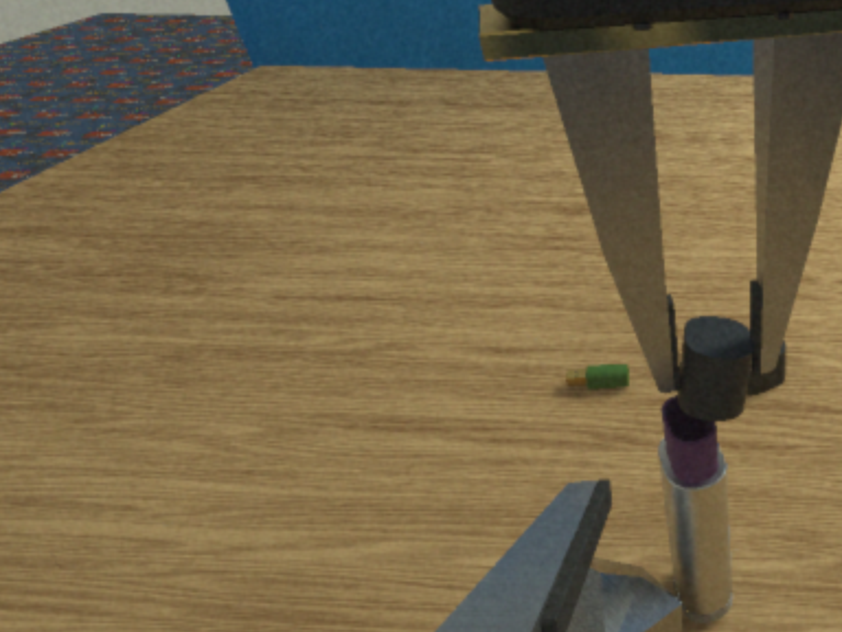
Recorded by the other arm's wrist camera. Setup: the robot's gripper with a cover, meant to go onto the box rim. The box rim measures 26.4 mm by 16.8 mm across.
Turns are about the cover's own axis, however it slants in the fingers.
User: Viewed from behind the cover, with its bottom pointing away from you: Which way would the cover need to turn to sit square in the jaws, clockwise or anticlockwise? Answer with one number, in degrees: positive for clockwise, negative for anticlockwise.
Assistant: -10

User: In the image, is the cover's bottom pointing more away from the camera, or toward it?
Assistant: Away

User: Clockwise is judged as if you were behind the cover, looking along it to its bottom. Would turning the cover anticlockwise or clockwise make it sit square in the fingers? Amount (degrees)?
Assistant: Anticlockwise, 10°

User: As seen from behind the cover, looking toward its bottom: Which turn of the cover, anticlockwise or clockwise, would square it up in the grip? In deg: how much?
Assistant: Anticlockwise, 10°
